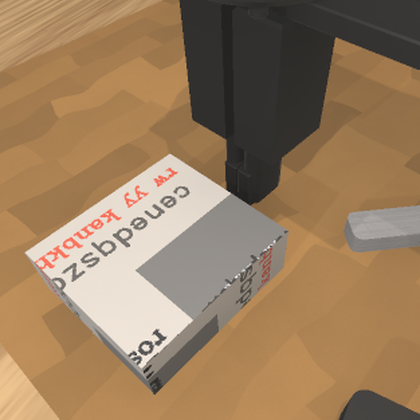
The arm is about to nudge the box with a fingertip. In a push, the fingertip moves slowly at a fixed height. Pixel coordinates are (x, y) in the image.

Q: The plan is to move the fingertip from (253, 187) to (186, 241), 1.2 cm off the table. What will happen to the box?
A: It slides along with almost no turn.
